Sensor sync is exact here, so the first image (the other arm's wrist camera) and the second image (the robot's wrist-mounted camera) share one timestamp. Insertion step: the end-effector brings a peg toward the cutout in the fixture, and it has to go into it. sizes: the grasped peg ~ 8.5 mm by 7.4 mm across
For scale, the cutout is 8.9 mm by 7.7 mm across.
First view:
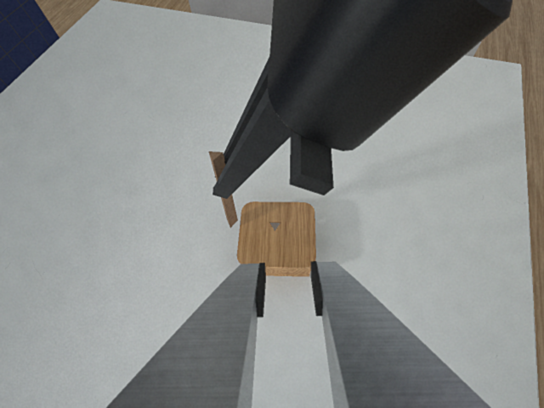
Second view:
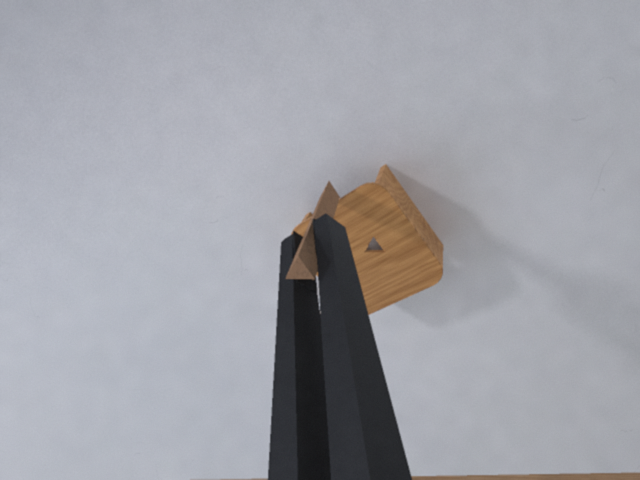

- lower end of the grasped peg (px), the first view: (231, 222)
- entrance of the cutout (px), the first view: (275, 224)
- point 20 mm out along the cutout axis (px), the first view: (273, 211)
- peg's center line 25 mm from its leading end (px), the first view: (226, 202)
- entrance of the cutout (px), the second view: (374, 247)
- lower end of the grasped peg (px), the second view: (329, 191)
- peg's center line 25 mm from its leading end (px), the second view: (321, 213)
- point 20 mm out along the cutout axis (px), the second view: (367, 271)
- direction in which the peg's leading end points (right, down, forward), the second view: [0.14, -0.42, 0.90]
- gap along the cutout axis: 2.3 mm
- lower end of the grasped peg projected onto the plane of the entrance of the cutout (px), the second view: (330, 189)
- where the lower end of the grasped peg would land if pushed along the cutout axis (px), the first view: (232, 224)
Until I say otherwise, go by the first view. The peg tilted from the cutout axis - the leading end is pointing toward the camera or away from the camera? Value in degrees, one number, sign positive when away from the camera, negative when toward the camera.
-7.0
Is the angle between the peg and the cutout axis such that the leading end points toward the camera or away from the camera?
toward
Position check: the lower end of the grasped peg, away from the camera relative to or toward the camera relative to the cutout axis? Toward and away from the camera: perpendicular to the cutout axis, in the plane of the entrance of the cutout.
away
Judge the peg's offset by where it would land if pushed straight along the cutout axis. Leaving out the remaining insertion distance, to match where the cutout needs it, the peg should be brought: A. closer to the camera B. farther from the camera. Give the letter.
A
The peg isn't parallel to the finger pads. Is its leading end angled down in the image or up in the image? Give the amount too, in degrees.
down, 7.3 degrees
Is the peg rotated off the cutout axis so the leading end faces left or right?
left
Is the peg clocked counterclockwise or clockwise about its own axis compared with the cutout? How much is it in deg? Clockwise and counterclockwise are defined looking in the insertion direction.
clockwise, 4.1 degrees
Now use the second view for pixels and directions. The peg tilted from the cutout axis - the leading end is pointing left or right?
left
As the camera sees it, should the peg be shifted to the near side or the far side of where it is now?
the far side
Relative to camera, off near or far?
Near
